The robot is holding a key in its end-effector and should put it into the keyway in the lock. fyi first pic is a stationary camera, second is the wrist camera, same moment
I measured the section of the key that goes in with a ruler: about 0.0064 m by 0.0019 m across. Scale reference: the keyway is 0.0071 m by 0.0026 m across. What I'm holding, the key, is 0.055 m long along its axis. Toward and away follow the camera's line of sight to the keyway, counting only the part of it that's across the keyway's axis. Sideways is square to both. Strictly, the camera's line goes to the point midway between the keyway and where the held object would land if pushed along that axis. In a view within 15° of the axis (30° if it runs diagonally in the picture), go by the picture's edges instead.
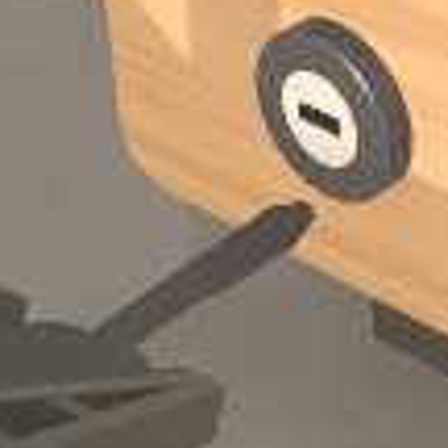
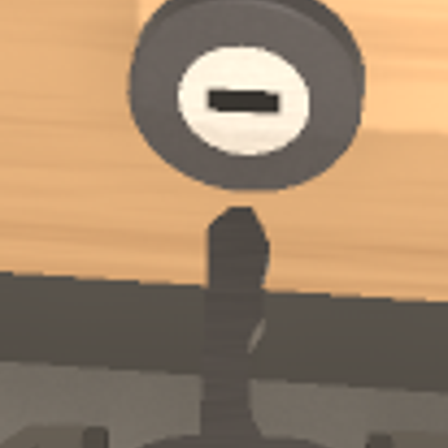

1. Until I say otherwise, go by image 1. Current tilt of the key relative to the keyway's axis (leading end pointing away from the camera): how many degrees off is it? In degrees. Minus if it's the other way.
+4.4

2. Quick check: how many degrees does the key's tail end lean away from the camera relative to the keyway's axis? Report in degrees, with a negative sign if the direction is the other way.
-4.4
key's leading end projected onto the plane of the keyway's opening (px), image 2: (244,195)
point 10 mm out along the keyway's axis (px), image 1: (255,155)
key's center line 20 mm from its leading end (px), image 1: (189,292)
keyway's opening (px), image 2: (243,101)

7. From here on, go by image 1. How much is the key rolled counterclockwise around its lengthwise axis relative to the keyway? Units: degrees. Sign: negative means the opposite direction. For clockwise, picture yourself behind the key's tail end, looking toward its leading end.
-1.1
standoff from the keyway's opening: 3.0 mm
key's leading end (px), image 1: (307,210)
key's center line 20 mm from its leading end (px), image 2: (238,349)
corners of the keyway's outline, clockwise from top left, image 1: (297,99), (340,119), (341,138), (299,118)

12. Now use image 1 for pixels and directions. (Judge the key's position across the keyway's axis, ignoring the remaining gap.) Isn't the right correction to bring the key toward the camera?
Yes
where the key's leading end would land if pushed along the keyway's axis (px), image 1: (326,199)
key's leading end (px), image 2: (241,213)
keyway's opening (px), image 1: (319,118)

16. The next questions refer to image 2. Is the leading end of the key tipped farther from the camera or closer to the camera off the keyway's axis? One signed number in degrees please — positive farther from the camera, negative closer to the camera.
+0.8
